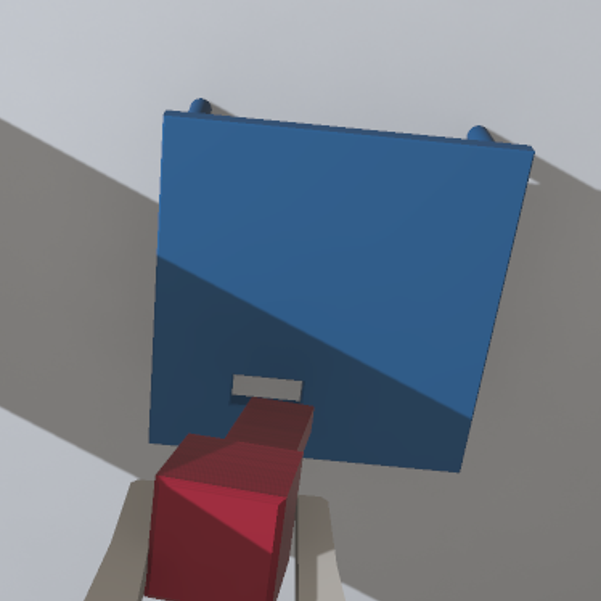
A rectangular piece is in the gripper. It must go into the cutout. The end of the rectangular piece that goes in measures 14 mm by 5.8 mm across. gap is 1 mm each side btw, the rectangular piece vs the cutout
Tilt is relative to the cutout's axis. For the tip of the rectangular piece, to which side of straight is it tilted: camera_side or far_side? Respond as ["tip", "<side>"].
["tip", "far_side"]
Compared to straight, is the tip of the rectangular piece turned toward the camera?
No
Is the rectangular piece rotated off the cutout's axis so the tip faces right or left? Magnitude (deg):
right, 8°
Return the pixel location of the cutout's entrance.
(266, 393)
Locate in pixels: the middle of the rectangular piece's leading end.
(281, 413)
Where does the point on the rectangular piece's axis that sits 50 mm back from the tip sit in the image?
(243, 489)
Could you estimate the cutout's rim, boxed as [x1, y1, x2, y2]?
[230, 375, 303, 411]
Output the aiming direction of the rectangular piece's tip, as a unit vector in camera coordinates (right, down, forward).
[0.17, -0.21, 0.96]
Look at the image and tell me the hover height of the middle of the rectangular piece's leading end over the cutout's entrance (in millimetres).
7.6 mm
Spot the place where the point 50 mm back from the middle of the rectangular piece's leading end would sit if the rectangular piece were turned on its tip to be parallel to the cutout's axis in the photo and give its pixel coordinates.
(279, 561)
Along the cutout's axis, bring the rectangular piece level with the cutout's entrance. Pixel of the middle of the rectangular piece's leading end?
(282, 395)
